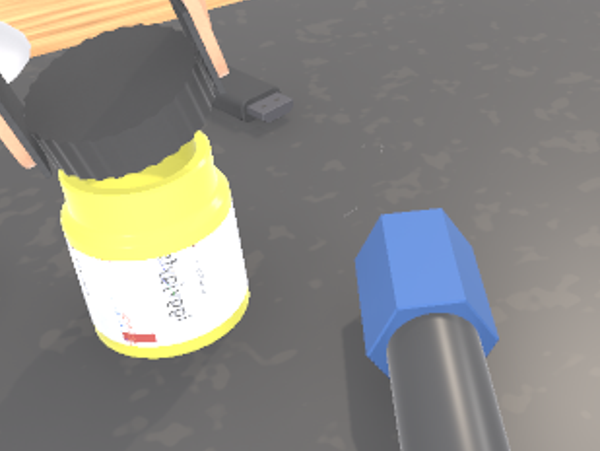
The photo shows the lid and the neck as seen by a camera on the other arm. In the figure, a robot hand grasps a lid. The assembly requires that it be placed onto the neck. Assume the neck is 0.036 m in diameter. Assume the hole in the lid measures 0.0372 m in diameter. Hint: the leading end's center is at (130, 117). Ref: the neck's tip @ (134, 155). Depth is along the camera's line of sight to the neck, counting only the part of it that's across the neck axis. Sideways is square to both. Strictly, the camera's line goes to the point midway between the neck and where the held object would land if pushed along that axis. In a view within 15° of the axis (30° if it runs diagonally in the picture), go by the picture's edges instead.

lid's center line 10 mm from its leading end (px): (112, 84)
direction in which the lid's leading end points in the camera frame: [0.19, 0.66, 0.73]
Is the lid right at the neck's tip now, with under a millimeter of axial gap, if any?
no
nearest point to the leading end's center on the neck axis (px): (124, 114)
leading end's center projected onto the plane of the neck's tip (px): (141, 157)
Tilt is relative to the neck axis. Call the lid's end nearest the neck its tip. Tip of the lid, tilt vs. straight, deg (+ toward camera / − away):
-8°
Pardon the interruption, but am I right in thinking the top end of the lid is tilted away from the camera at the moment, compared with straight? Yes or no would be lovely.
No
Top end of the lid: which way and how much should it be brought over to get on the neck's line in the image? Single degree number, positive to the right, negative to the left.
13°
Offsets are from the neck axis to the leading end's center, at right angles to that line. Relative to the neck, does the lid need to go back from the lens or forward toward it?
Back from the lens, 2.0 mm.
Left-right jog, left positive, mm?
1.3 mm
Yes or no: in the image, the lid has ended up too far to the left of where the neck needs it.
No
